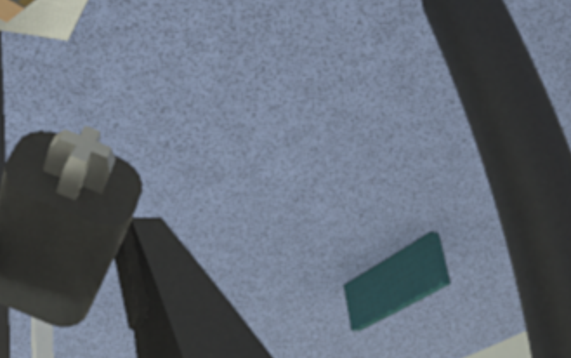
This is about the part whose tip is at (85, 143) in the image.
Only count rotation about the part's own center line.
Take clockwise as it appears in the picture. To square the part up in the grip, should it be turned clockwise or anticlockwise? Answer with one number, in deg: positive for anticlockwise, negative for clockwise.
26
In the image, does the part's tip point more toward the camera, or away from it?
toward
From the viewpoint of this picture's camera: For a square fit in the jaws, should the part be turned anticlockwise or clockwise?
anticlockwise
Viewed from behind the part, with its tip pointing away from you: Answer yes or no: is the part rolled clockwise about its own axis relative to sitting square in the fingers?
no
